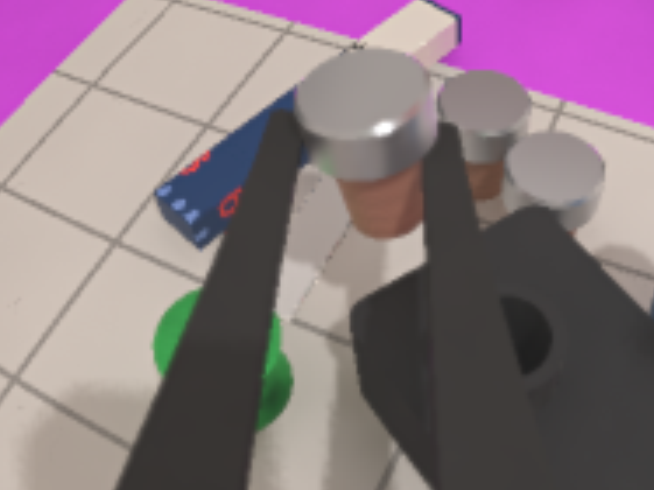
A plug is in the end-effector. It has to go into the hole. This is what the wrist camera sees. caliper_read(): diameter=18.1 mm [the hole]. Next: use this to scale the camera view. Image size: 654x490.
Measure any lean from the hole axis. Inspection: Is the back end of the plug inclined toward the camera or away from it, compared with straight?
The back end is inclined 4.3° away from the camera.
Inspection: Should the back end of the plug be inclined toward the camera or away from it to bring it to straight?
The back end should be inclined 4.3° toward the camera.
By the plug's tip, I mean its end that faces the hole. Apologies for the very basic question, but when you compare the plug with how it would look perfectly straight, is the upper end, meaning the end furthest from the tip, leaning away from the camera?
Yes
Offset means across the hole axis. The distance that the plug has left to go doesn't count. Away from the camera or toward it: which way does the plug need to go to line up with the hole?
toward
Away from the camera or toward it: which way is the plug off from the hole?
away
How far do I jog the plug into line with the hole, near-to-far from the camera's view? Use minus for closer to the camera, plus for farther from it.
-27 mm
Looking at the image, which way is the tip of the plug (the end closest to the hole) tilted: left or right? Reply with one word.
right
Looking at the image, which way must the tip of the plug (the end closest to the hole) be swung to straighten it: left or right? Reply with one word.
left
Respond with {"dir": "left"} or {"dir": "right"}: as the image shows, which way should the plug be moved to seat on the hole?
{"dir": "right"}
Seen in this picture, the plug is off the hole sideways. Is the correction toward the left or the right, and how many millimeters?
Toward the right, 23 mm
